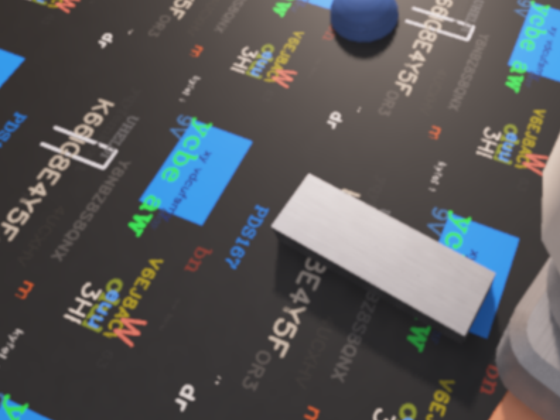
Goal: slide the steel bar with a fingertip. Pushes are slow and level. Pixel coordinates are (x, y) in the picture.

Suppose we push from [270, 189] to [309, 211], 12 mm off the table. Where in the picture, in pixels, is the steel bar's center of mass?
[382, 255]

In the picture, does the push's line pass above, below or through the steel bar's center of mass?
Through it

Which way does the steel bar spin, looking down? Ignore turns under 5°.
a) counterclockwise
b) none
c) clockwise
b
